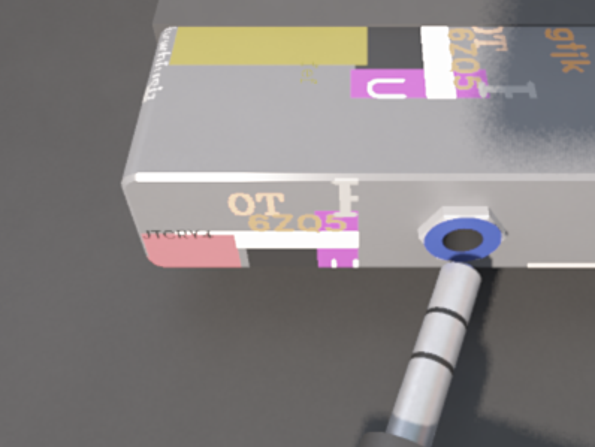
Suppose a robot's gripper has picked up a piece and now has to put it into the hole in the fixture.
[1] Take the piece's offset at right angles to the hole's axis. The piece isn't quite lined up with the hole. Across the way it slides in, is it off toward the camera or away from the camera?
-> away
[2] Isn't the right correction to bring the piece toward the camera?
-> Yes
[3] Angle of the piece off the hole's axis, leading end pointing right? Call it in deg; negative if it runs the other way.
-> 20
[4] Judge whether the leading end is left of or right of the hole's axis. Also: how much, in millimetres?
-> 0.5 mm left
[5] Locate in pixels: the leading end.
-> (462,270)
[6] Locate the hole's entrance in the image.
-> (462,240)
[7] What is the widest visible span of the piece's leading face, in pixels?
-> 29
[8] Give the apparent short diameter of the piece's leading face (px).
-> 15
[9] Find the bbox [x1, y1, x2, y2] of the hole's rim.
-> [441, 228, 483, 251]
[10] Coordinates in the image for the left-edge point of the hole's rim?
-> (441,242)
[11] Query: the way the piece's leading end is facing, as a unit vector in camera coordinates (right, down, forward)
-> [0.35, -0.70, 0.62]
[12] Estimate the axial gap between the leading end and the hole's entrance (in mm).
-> 3.5
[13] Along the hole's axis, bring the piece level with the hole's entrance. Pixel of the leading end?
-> (460,251)
